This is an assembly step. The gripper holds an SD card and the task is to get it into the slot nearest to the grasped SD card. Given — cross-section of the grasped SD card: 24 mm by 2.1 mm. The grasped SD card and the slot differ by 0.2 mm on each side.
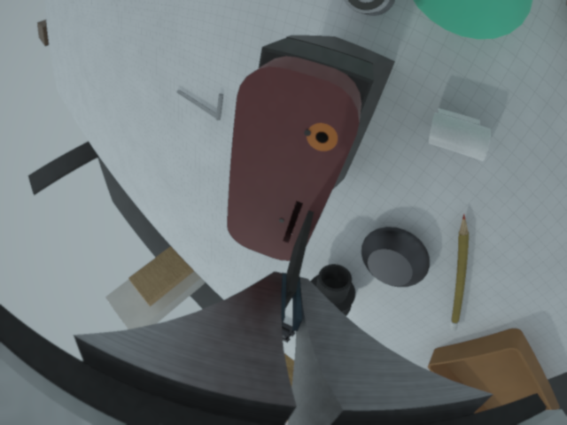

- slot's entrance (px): x=292, y=223
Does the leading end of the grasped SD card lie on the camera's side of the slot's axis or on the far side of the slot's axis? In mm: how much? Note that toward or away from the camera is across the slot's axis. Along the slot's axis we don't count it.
1.4 mm to the far side
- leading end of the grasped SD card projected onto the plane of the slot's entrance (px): x=303, y=230
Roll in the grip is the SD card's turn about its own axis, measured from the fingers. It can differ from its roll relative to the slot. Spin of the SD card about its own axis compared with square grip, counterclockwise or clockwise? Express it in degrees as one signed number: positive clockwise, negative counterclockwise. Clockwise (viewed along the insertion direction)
0
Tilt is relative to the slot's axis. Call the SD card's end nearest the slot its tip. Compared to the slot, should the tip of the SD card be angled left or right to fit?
Right.
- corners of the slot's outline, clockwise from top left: x=296, y=201, x=303, y=203, x=288, y=243, x=282, y=241
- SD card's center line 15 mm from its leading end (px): x=294, y=263
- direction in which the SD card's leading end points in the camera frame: [0.23, -0.70, 0.68]
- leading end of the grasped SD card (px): x=302, y=231
